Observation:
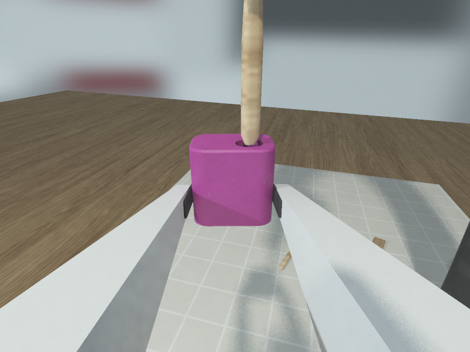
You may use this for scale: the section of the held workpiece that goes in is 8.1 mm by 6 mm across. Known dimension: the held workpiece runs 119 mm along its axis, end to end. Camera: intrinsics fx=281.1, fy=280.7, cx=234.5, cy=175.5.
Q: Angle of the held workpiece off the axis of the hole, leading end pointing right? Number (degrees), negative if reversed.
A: 0.0

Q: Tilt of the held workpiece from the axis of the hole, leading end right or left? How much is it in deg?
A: 0.0 deg

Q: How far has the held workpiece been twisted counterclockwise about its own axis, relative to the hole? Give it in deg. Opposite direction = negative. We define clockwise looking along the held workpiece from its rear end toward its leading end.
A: +14.7

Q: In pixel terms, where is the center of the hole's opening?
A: (249, 143)

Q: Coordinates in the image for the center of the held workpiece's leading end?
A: (250, 143)

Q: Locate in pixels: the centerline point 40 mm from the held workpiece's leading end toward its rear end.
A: (252, 40)

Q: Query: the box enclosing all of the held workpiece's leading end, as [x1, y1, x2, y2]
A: [244, 142, 255, 145]

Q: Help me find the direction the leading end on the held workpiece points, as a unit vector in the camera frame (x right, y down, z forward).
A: [0.00, 0.91, 0.42]

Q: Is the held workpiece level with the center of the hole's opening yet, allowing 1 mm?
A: Yes

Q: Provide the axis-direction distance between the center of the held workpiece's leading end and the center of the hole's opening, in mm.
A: 0 mm

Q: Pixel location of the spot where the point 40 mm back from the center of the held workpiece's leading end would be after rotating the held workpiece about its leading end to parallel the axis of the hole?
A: (252, 40)

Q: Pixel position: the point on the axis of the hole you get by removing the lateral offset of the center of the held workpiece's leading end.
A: (249, 142)

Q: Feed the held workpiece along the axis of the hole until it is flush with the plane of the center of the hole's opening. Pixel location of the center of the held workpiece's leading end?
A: (250, 144)

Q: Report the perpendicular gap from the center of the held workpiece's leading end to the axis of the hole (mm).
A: 1 mm
